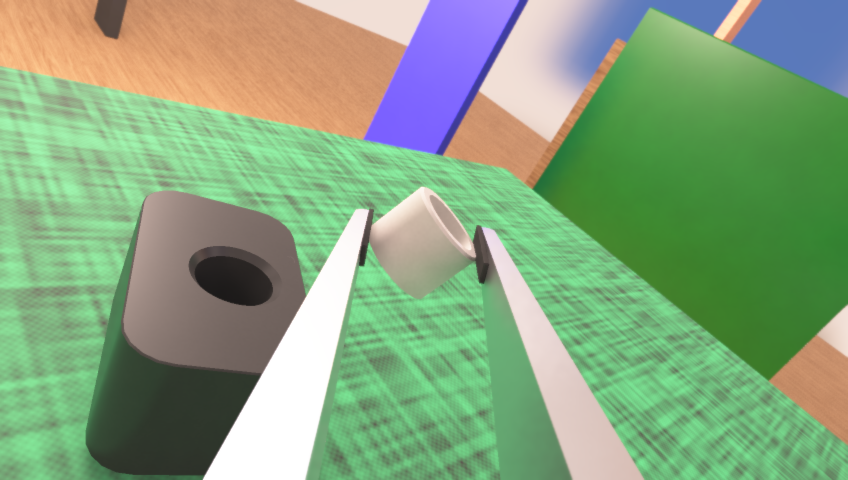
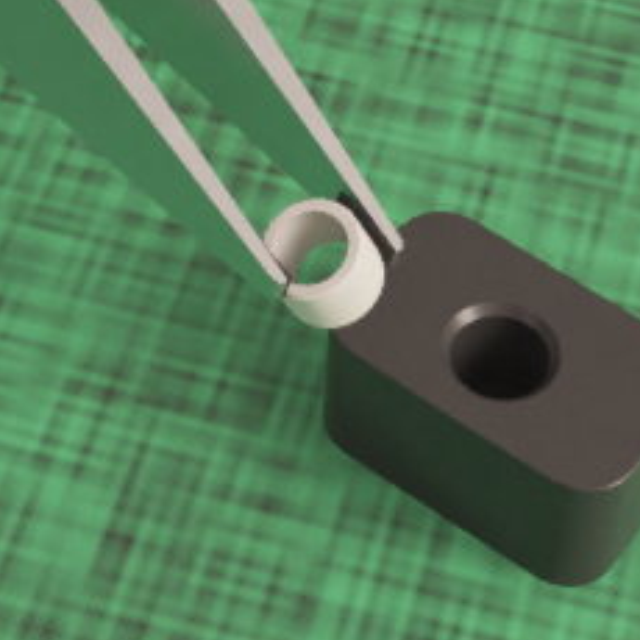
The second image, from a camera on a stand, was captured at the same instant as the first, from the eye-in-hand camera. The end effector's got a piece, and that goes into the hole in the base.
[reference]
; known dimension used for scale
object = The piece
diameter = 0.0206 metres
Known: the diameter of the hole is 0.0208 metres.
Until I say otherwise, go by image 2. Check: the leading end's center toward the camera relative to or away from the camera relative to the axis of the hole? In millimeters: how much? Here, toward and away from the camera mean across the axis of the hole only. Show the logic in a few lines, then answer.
Image 2: leading end at (332, 278), hole at (500, 351)
Image 1: leading end at (397, 261), hole at (237, 274)
Let g be the gap along the axis, d the offset away from image 2's camera, and s the offset to the right in image 2
s ≈ -34.9 mm
In image 2 it looks 8.5 mm out along the axis: 0.59 g + 0.81 d + 0.04 s = 8.5
In image 1 it looks 15.0 mm out along the axis: 0.82 g - 0.4 d + 0.41 s = 15.0
Solving: g = 30.8 mm, d = -10.2 mm
Answer: 10.2 mm toward
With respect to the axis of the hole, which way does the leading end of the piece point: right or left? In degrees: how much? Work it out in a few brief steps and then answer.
Leading end at (332, 278)
10 mm back along its center line: (318, 259)
If it were straight, that would be at (335, 246)
The difference has a component of 14.8 px left
At about 5.21 px/mm, that's 14.8 / 5.21 = 2.8 mm
Its rear end leans asin(2.8 / 10) = 16° that way, so its leading end points right
Answer: 16° right
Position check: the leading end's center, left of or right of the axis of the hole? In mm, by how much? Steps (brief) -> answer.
Leading end at (332, 278), hole at (500, 351)
Gap along the axis ≈ 30.7 mm
Pushed straight in, it lands at (325, 370)
Its miss has a component of 171.4 px left
Scale that way ≈ 4.92 px/mm
Offset = 171.4 / 4.92 = 34.8 mm
Answer: 34.8 mm left
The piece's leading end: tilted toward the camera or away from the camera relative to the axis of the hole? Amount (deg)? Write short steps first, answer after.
Leading end at (332, 278)
10 mm back along its center line: (318, 259)
If it were straight, that would be at (335, 246)
The difference has a component of 12.0 px toward the camera
At about 4.15 px/mm, that's 12.0 / 4.15 = 2.9 mm
Its rear end leans asin(2.9 / 10) = 17° that way, so its leading end points away from the camera
Answer: 17° away
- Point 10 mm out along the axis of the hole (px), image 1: (249, 244)
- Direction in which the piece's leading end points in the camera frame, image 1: [-0.78, 0.58, 0.25]
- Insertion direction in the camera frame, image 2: [-0.04, 0.71, 0.71]
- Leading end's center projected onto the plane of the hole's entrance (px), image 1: (344, 355)
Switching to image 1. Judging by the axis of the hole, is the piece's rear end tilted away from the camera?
Yes
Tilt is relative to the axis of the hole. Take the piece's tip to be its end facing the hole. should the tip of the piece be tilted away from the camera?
yes
